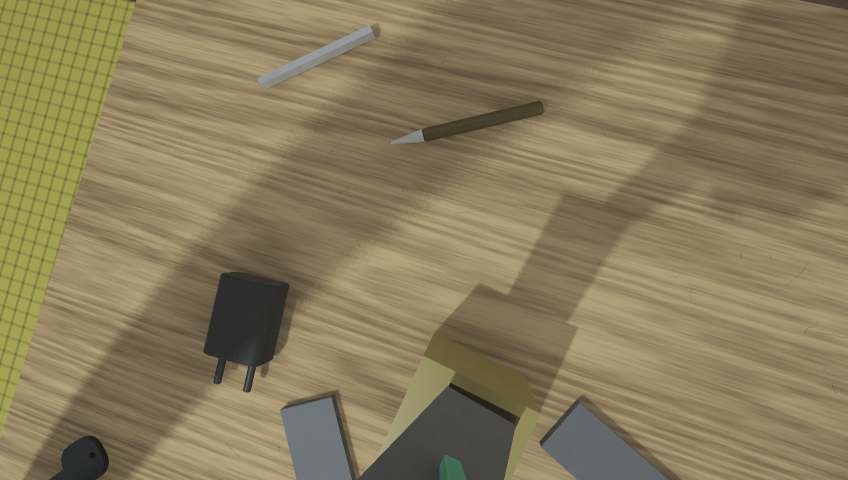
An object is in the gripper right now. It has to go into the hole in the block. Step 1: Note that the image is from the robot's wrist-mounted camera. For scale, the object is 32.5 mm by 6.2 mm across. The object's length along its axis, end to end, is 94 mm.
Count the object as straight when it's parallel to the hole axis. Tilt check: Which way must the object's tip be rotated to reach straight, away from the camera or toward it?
The tip must be rotated 4.4° toward the camera.

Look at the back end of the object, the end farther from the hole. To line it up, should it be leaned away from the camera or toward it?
Away

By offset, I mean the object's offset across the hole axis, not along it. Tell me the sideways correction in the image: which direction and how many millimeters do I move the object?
Right, 1.6 mm

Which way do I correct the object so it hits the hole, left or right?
right

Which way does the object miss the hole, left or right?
left

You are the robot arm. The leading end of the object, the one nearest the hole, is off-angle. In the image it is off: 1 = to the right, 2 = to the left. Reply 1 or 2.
1

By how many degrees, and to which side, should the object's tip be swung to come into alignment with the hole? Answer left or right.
9.3 degrees, left

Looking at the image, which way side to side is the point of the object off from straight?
Right
